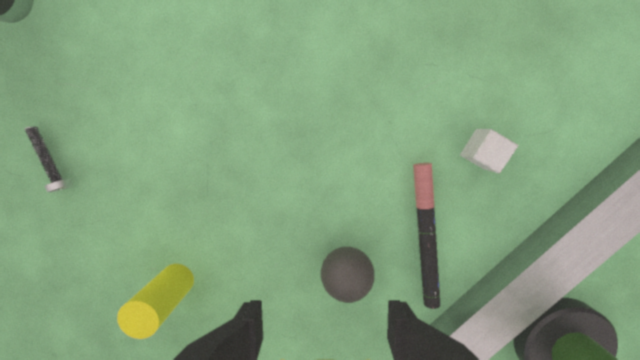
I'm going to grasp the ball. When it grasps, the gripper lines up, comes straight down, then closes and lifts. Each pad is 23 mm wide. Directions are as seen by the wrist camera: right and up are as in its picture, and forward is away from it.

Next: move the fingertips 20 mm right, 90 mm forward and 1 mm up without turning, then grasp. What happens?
It's held firmly, and lifts cleanly.

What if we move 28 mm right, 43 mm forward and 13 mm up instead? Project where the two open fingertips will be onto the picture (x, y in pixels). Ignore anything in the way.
(311, 276) and (412, 275)

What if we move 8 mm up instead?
(262, 306) and (387, 305)

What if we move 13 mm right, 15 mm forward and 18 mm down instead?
(287, 336) and (402, 336)

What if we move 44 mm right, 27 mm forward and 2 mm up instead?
(333, 298) and (441, 298)

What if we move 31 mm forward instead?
(271, 299) and (377, 299)

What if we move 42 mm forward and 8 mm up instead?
(273, 283) and (374, 282)
